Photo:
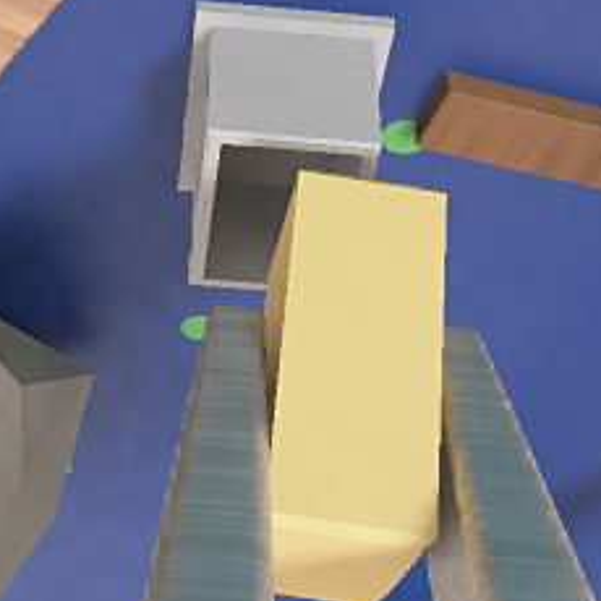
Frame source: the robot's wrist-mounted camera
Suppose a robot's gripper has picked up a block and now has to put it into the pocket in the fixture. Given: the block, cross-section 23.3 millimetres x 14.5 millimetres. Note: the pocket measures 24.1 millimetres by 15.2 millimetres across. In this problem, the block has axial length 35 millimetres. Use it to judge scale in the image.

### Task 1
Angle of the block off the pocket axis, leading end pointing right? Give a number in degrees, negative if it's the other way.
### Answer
+6
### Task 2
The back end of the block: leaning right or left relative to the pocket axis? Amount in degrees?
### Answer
Left, 6°
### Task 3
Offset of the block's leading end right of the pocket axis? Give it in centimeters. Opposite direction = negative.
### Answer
+0.79
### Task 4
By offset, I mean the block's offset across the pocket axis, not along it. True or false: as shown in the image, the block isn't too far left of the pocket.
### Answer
True
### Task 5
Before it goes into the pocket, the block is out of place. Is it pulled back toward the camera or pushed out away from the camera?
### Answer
Pulled back
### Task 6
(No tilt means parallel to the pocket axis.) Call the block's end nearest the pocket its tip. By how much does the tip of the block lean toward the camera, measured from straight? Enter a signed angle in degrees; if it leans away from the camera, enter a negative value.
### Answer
10°
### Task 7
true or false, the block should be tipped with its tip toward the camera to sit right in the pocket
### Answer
false
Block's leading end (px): (351, 229)
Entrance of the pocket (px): (278, 220)
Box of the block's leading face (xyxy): [278, 169, 434, 282]
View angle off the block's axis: 61°
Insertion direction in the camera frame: [0.03, -0.71, 0.71]
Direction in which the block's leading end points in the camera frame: [0.12, -0.81, 0.57]
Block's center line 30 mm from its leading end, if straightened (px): (364, 497)
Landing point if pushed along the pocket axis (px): (349, 181)
